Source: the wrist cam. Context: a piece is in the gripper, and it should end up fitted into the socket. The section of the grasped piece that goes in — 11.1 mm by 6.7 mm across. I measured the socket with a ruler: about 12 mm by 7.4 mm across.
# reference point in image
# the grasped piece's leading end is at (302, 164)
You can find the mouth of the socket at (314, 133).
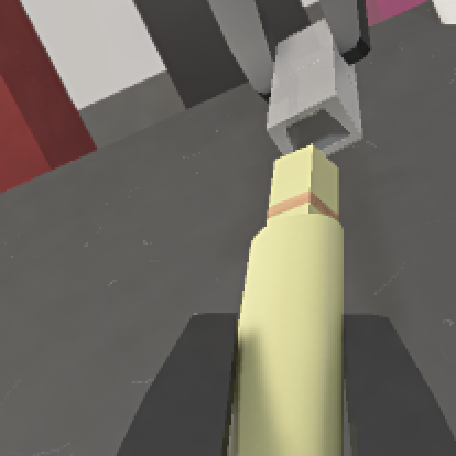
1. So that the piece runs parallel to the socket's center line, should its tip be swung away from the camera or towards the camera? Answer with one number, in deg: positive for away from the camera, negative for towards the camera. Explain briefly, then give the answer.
If it were straight, the piece would be seen about 31° from end-on
It's seen about 38° from end-on
Its tail end leans 38 - 31 = 7° away from the camera, so its tip points towards the camera
=> 7
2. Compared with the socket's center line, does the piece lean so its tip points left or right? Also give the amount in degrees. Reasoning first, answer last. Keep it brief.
Tip at (302, 164)
50 mm back along its center line: (282, 417)
If it were straight, that would be at (296, 380)
The difference has a component of 13.1 px left
At about 8.15 px/mm, that's 13.1 / 8.15 = 1.6 mm
Its tail end leans asin(1.6 / 50) = 2° that way, so its tip points right
=> 2° right
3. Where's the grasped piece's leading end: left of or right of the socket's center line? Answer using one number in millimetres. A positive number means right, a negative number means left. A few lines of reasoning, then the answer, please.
Tip at (302, 164), socket at (314, 133)
Gap along the axis ≈ 8.5 mm
Pushed straight in, it lands at (303, 141)
Its miss has a component of 10.7 px left
Scale that way ≈ 5.17 px/mm
Offset = 10.7 / 5.17 = 2.1 mm
=> -2.1
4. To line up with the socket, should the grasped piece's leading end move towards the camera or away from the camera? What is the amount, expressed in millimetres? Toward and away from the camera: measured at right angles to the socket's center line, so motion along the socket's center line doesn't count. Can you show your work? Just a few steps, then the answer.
Tip at (302, 164), socket at (314, 133)
Gap along the axis ≈ 8.5 mm
Pushed straight in, it lands at (303, 141)
Its miss has a component of 7.8 px away from the camera
Scale that way ≈ 4.6 px/mm
Offset = 7.8 / 4.6 = 1.7 mm
=> 1.7 mm towards
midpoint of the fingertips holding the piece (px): (290, 330)
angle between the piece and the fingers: 15°
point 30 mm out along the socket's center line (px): (314, 227)
